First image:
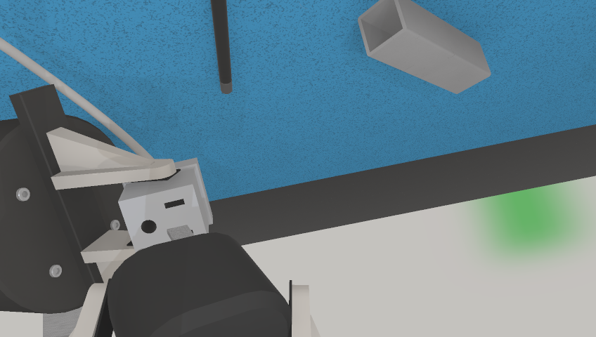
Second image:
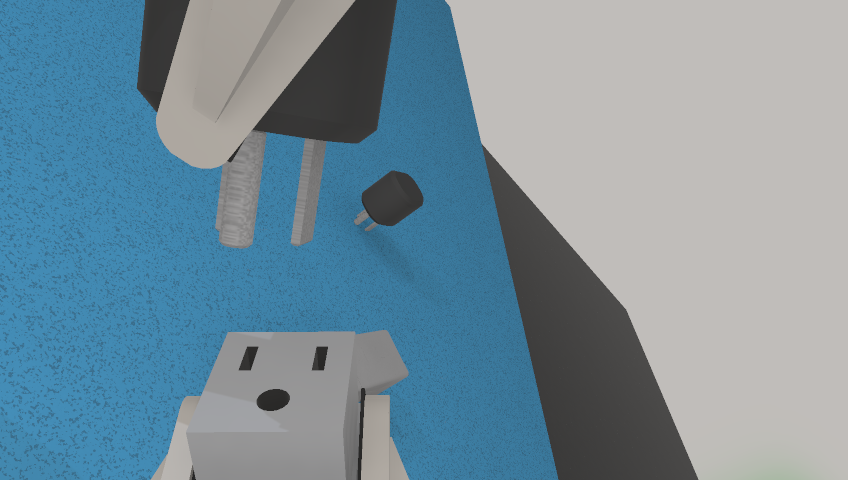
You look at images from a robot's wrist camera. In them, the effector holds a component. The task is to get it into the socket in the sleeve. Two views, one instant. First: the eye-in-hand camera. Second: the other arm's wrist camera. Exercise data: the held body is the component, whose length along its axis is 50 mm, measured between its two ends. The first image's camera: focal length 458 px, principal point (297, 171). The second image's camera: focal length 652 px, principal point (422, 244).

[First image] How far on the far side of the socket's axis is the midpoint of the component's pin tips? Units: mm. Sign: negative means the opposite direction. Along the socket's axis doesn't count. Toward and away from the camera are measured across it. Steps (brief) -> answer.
The first image: leading end at (161, 249), socket at (165, 222)
The second image: leading end at (251, 240), socket at (279, 376)
Let g be the gap along the axis, d the offset away from the first image's camera, and s the offset to the right in the first image
s ≈ 0.4 mm
In the first image it looks 8.3 mm out along the axis: 0.42 g + 0.91 d = 8.3
In the second image it looks 21.3 mm out along the axis: 0.79 g - 0.39 d + 0.48 s = 21.3
Solving: g = 25.4 mm, d = -2.6 mm
So: -2.6

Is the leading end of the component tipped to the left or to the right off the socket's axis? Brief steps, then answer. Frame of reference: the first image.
Leading end at (161, 249)
30 mm back along its center line: (193, 308)
If it were straight, that would be at (151, 306)
The difference has a component of 42.5 px to the right
At about 4.04 px/mm, that's 42.5 / 4.04 = 10.5 mm
Its back end leans asin(10.5 / 30) = 20° that way, so its leading end points to the left
So: left

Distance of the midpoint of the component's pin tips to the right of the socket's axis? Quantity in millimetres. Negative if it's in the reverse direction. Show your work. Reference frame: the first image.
Leading end at (161, 249), socket at (165, 222)
Gap along the axis ≈ 25.6 mm
Pushed straight in, it lands at (167, 216)
Its miss has a component of 1.2 px to the right
Scale that way ≈ 2.86 px/mm
Offset = 1.2 / 2.86 = 0.4 mm
So: 0.4

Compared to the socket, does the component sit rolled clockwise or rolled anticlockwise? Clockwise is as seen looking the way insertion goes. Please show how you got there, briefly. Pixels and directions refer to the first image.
Across its leading end, its midline runs from (134, 256) to (187, 243)
Matched to the socket, that would run from (135, 260) to (186, 239)
So it's rolled about 12° clockwise
So: clockwise

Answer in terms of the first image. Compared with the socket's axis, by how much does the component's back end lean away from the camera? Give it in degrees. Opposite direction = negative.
1
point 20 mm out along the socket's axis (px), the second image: (267, 276)
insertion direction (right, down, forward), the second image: [-0.01, 0.89, 0.47]
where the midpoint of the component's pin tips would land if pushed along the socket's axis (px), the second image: (268, 371)

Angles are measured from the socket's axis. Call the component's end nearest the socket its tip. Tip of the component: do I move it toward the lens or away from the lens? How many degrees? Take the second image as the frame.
Away from the lens, 15°

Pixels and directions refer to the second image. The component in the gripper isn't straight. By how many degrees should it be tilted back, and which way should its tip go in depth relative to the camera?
15°, tip away from the camera
